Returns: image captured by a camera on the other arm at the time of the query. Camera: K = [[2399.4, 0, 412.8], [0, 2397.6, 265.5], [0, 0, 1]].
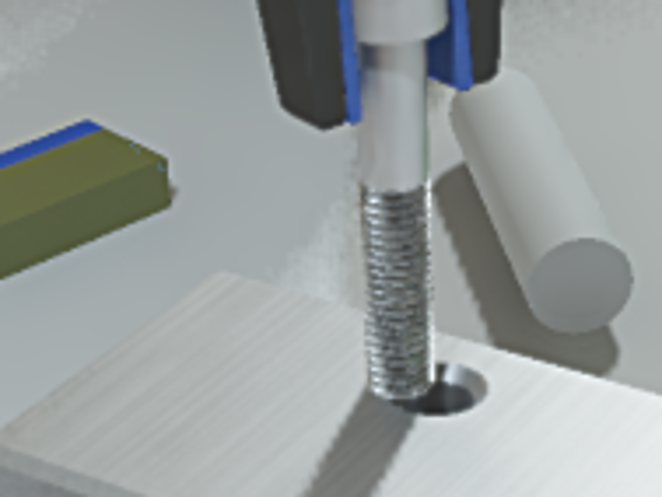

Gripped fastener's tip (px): [400, 382]
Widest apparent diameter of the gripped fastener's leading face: 67 px
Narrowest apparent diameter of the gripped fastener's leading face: 35 px
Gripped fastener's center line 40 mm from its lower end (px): [390, 65]
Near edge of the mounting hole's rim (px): [438, 408]
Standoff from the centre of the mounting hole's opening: 0 mm
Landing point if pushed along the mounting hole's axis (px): [400, 384]
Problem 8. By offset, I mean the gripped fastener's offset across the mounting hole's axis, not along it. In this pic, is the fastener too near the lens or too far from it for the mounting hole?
Too far
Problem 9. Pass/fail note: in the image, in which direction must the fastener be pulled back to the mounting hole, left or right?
Right
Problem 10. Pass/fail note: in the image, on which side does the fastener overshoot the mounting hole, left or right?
Left
